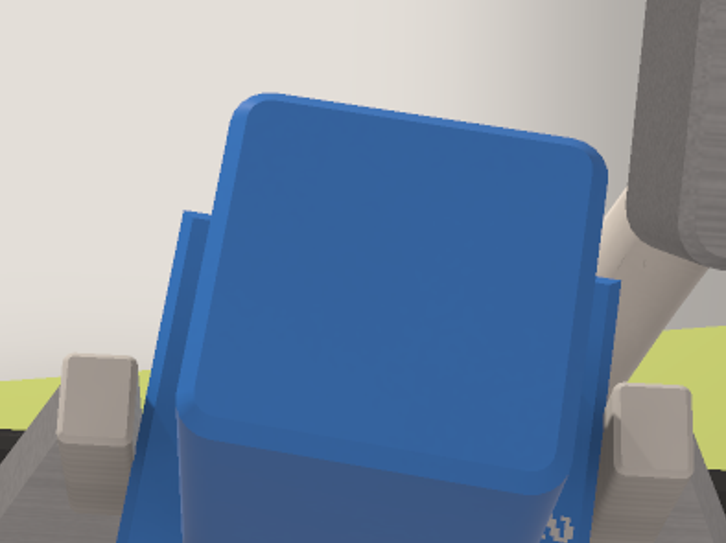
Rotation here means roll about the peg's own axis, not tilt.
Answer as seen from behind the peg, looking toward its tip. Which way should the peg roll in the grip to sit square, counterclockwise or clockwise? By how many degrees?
Clockwise, 7 degrees
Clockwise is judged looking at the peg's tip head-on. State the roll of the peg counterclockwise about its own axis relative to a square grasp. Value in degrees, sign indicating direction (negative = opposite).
-7
